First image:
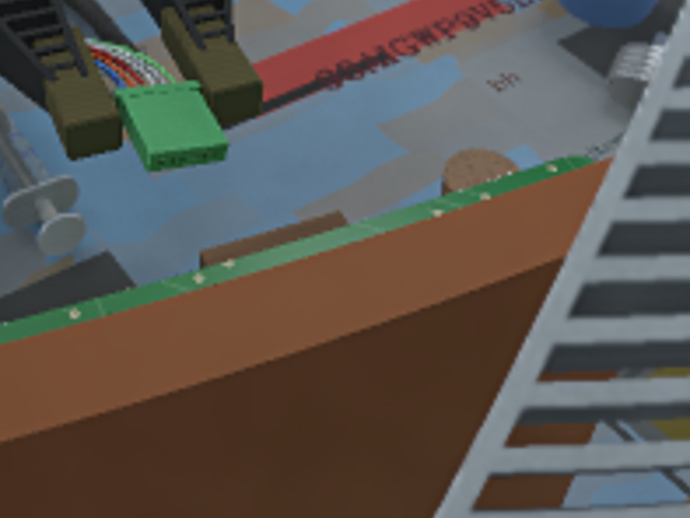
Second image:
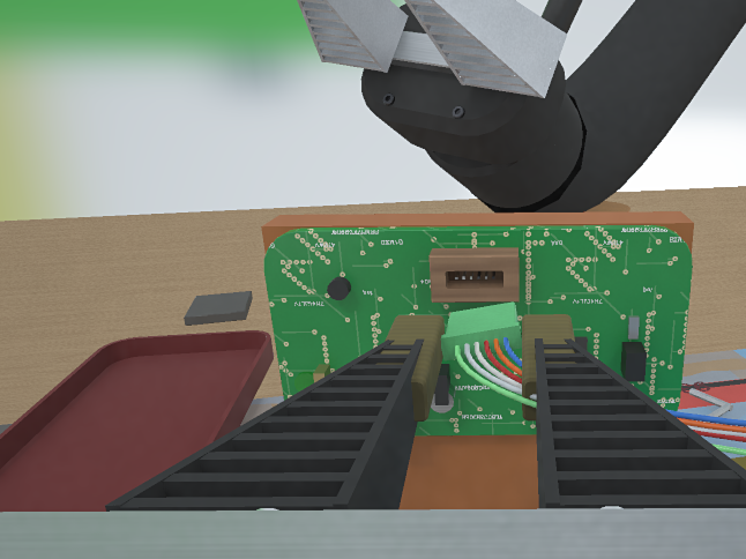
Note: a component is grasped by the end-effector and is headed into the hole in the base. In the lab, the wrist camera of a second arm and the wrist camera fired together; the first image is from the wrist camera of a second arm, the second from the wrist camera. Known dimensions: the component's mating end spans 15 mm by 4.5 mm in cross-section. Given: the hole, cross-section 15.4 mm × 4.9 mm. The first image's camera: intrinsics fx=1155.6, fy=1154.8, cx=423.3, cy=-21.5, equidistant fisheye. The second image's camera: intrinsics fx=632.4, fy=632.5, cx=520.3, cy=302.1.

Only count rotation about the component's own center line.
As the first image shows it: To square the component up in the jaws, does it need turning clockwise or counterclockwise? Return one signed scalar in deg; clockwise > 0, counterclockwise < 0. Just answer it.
-9
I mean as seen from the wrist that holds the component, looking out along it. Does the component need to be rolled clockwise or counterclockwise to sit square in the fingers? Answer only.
Clockwise
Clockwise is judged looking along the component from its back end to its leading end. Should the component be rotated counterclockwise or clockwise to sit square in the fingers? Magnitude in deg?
Clockwise, 9°
